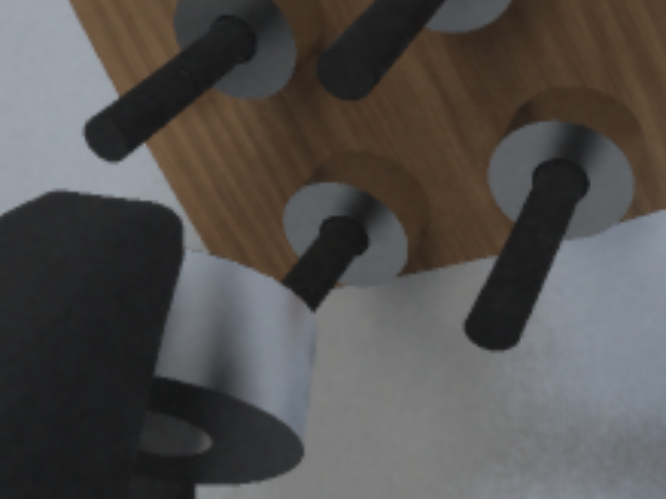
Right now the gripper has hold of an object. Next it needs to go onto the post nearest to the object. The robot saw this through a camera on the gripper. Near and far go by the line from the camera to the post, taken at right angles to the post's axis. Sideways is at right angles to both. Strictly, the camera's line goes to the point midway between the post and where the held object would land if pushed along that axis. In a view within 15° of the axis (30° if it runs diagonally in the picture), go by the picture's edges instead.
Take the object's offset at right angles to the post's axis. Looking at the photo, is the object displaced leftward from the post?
No
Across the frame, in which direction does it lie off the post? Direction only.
right
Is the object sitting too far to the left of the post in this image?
No
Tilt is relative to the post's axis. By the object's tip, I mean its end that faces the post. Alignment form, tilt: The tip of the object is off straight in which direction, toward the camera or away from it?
The tip is off straight by 5.6° toward the camera.
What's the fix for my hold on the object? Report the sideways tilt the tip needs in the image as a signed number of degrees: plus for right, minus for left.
25.7°
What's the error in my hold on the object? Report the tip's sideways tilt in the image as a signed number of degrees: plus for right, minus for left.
-25.7°
